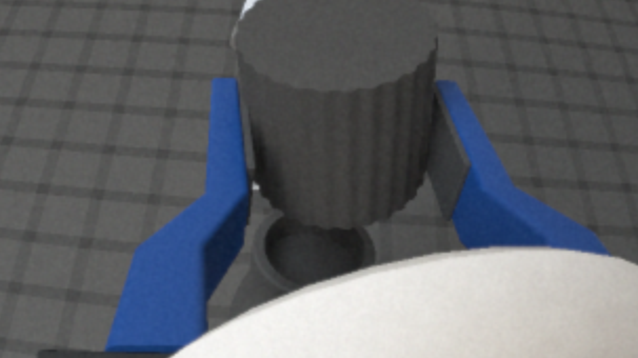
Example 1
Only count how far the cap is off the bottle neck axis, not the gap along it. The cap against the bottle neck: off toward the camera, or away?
toward the camera

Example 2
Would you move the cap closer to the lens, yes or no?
No

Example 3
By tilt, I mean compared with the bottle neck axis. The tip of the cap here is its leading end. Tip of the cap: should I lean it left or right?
Left.

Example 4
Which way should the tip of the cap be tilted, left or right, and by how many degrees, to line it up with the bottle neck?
Left, 9 degrees

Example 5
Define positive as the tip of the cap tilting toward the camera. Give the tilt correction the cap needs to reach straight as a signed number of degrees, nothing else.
3

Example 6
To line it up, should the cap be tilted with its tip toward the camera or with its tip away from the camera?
Tilt it 3° with its tip toward the camera.

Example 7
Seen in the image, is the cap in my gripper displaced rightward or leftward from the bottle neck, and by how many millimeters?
Rightward, 1.3 mm
